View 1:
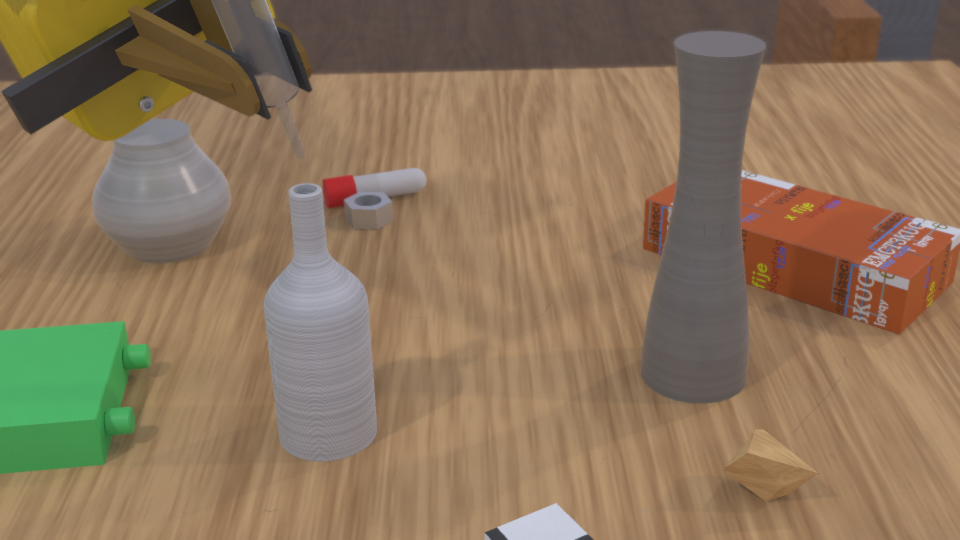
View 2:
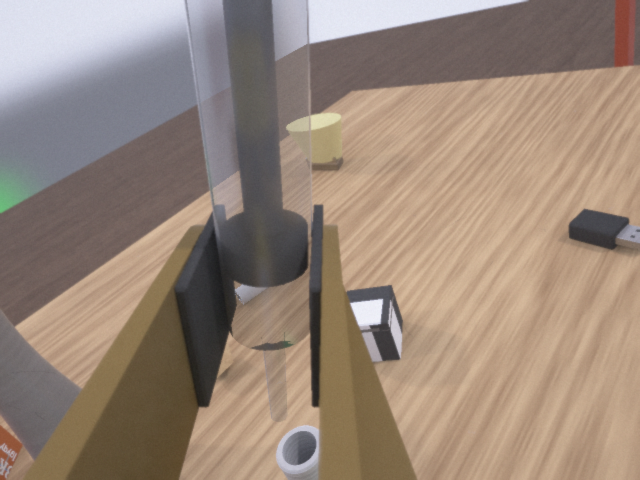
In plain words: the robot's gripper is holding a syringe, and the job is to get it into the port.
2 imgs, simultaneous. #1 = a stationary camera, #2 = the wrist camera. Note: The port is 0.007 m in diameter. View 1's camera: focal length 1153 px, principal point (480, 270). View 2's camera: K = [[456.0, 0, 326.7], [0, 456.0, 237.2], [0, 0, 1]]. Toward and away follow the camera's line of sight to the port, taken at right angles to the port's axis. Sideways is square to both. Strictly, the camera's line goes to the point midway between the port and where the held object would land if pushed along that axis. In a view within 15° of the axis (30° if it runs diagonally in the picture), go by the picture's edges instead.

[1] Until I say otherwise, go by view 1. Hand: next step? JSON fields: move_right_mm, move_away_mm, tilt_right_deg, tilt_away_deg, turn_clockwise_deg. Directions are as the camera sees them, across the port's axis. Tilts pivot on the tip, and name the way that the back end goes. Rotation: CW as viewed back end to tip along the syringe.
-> {"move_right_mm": 0.2, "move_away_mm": -0.2, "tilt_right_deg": 14, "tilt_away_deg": 12, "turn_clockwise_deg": 0}
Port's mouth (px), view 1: (305, 189)
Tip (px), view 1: (301, 155)
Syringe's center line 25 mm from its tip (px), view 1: (272, 84)
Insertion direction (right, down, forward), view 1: [0.02, 0.89, 0.46]
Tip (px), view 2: (279, 415)
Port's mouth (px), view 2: (299, 447)
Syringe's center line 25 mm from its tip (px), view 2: (270, 304)
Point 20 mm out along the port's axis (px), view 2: (259, 381)
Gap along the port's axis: 1.07 cm
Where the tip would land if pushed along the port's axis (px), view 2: (299, 448)
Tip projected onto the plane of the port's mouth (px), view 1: (304, 189)
